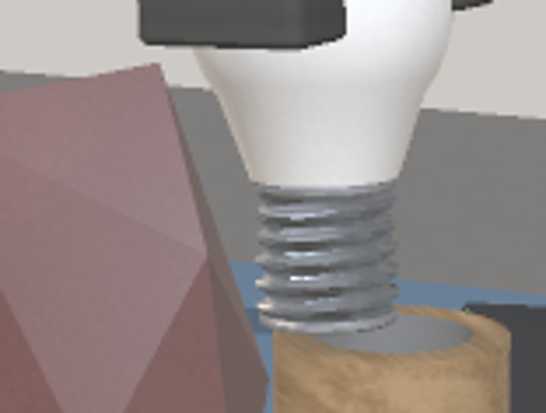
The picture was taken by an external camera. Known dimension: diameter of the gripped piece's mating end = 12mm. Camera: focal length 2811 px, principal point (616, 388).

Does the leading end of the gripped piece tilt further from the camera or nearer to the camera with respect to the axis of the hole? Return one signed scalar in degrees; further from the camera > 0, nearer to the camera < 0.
-2
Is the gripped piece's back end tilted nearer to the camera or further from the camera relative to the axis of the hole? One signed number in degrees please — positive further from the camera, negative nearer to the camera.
2
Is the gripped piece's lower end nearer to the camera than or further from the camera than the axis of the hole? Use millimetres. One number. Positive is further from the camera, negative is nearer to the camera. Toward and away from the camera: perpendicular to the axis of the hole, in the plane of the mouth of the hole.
-1.6
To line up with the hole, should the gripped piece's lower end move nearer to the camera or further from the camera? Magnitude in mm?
1.6 mm further
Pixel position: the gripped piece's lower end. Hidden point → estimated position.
(329, 320)
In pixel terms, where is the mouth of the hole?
(392, 332)
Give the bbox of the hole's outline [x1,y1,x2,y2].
[311, 313, 473, 353]
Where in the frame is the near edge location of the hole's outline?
(393, 353)
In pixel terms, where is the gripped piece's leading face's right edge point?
(399, 319)
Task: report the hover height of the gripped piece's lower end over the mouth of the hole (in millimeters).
1.4
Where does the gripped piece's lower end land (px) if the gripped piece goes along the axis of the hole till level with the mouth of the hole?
(329, 336)
